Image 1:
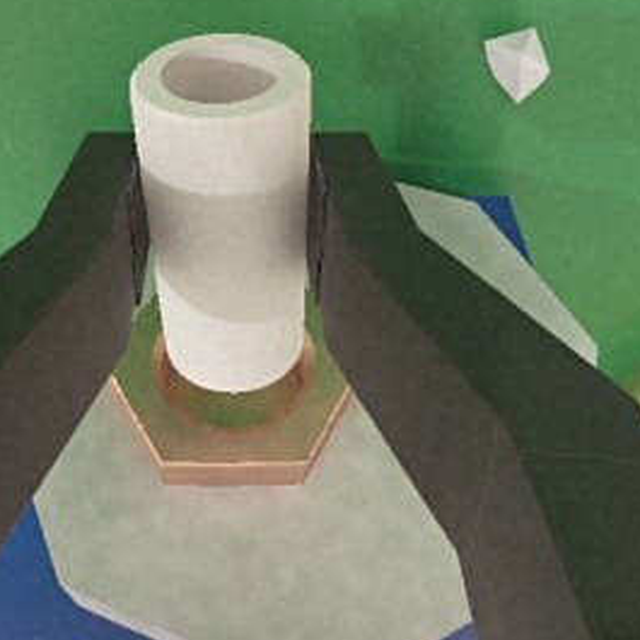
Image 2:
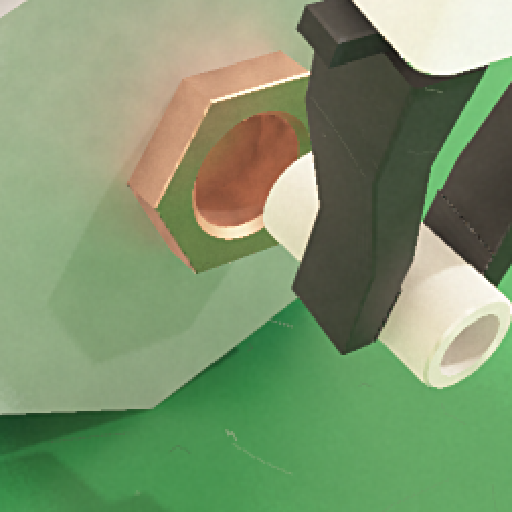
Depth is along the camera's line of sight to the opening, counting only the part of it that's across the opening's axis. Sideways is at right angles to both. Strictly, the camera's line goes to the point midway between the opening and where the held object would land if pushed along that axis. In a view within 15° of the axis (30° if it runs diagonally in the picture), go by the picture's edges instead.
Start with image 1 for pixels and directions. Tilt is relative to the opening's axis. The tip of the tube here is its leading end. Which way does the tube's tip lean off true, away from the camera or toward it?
Toward

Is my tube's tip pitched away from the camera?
No.

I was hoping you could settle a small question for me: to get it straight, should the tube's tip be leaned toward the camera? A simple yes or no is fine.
No

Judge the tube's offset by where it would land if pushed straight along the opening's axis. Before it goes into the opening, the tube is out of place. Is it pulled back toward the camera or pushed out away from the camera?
Pulled back

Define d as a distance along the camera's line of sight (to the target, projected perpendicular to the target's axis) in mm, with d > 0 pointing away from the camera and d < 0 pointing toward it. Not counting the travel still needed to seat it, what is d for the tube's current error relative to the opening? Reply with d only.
-6.8

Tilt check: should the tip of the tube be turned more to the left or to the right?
left

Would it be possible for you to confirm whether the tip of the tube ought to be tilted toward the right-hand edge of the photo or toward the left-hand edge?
It ought to be tilted toward the left-hand edge.

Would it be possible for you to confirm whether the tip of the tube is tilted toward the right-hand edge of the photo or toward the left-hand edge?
It is tilted toward the right-hand edge.
